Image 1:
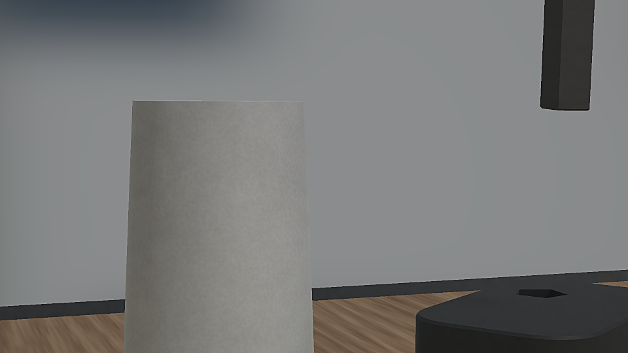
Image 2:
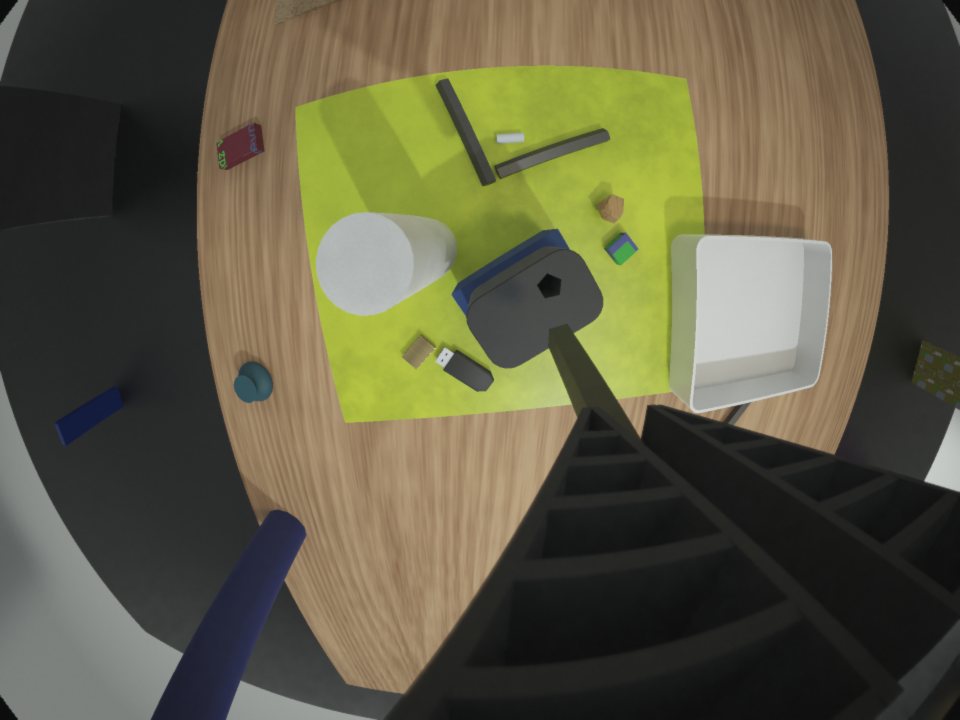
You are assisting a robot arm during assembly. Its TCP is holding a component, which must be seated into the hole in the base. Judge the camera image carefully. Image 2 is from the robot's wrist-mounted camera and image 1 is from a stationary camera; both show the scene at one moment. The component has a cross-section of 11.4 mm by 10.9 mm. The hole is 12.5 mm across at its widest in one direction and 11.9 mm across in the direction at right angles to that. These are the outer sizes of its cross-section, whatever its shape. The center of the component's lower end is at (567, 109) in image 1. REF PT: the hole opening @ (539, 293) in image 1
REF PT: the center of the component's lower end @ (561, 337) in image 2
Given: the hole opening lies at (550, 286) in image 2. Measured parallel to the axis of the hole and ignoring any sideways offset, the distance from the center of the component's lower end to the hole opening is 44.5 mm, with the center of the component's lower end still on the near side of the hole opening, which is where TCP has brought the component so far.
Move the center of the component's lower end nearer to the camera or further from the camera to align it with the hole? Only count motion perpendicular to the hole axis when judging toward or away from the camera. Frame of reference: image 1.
further
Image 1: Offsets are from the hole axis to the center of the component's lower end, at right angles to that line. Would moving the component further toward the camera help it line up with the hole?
No
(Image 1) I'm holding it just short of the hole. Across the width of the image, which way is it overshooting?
To the right.
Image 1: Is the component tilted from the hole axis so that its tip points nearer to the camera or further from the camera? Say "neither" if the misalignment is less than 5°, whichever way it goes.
neither
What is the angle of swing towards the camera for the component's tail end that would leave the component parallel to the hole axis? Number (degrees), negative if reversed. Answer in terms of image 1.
-3
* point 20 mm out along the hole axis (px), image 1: (541, 210)
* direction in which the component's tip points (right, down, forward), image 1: [-0.01, 0.99, 0.13]
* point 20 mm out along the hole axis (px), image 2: (558, 292)
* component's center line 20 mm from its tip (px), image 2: (572, 357)
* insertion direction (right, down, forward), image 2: [0.01, -0.33, 0.94]
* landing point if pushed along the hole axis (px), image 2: (542, 313)
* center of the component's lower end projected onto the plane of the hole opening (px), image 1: (562, 303)
